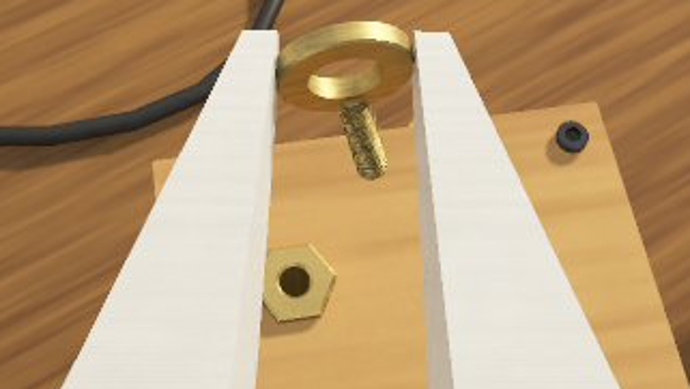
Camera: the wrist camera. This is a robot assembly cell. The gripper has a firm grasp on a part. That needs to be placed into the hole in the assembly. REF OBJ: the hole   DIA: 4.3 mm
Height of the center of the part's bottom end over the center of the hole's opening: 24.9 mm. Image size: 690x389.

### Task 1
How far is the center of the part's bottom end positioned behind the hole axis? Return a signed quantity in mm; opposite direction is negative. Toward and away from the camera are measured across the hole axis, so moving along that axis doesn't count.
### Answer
5.3
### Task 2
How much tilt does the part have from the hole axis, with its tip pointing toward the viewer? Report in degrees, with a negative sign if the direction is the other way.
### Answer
-4
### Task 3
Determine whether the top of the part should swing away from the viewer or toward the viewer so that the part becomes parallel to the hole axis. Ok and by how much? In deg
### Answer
4 degrees away
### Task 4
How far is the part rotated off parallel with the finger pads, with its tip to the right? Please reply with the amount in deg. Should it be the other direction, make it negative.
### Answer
8
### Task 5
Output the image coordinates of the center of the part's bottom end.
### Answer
(371, 165)
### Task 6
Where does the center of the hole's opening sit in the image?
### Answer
(294, 280)
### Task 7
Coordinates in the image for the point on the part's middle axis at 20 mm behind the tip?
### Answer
(351, 93)
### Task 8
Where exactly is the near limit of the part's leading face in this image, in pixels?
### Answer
(371, 180)
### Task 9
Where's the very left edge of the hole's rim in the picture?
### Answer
(279, 279)
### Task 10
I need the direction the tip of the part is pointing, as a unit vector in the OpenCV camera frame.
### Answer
[0.13, 0.58, 0.80]
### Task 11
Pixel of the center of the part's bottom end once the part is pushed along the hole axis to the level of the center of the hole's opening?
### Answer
(362, 247)
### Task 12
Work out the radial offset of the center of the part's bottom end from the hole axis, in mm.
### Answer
10.4
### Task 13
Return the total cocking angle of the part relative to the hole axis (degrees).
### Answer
10
